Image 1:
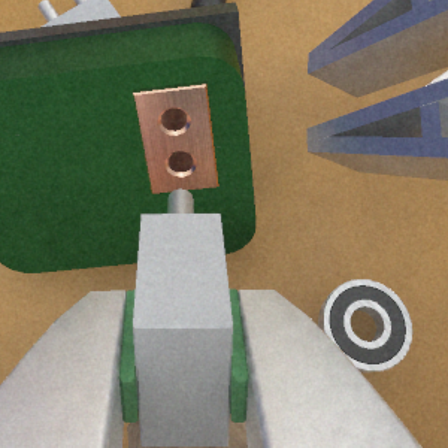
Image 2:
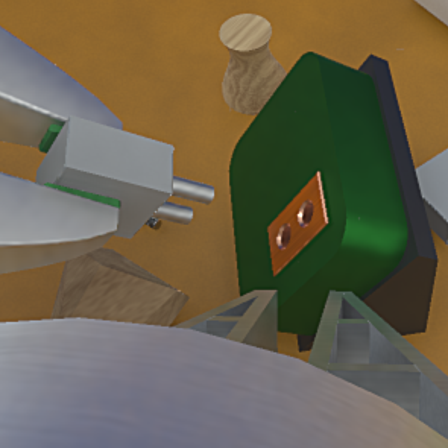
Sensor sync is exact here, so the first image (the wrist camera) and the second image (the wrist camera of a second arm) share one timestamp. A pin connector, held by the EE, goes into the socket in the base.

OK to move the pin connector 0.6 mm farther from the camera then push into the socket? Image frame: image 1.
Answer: No. That move goes the wrong way. Turn the pin connector 6° counterclockwise, as seen from its tail end. Shift the pin connector 0.6 mm closer to the camera. Then push it straight in.
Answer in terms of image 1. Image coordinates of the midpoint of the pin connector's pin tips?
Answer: (180, 224)
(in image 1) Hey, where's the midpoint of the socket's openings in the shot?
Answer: (177, 143)
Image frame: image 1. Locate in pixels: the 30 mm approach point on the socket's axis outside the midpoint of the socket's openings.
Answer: (179, 230)
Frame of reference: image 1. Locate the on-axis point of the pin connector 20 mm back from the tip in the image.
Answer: (182, 304)
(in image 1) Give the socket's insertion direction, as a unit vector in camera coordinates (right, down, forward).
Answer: [0.01, -0.47, 0.88]
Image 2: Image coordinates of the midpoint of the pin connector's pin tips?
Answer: (199, 205)
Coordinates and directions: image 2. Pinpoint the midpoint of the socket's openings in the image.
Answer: (294, 225)
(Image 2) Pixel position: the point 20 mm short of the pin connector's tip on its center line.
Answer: (120, 186)
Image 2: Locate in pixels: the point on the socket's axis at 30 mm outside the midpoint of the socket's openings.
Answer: (190, 201)
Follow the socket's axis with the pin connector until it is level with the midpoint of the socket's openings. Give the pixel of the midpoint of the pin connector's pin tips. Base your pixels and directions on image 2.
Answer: (293, 227)
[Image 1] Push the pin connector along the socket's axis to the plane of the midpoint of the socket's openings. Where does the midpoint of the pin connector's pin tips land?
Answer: (179, 145)
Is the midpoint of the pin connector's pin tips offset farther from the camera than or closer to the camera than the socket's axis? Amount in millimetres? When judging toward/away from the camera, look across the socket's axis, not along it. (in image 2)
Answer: 0.3 mm farther
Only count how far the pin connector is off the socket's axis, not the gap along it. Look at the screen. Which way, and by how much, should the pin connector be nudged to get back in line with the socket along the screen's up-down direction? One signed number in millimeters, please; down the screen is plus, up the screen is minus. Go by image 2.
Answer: -0.6 mm
